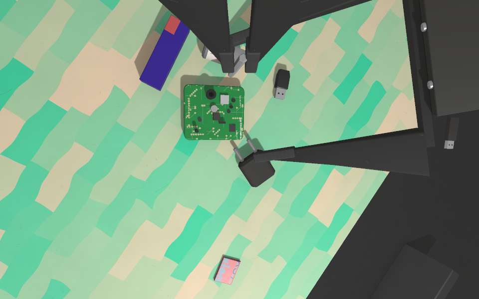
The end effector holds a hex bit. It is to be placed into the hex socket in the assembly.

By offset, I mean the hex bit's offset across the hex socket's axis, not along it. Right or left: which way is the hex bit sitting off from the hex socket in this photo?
right
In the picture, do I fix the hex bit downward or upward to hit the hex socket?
Fix it downward in the picture.
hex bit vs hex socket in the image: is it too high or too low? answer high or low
high
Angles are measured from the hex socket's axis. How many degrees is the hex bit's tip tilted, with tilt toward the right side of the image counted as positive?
6°
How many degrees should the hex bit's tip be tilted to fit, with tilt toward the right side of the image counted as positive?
-6°
